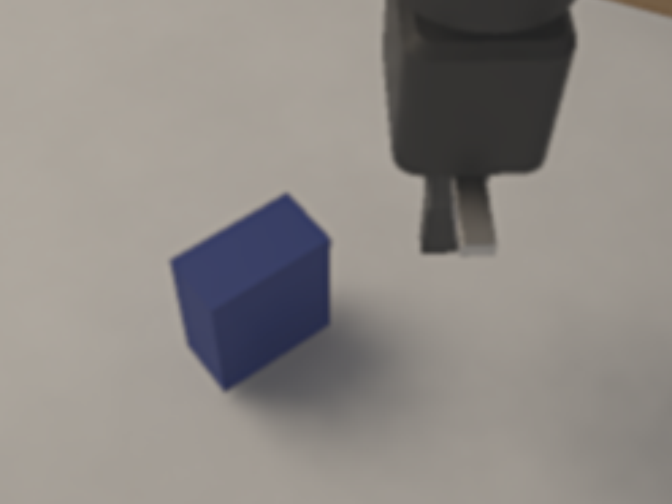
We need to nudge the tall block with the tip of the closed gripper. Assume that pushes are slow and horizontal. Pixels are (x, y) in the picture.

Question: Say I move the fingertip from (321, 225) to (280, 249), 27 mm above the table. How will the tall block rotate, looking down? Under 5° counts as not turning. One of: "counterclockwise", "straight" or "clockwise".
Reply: counterclockwise
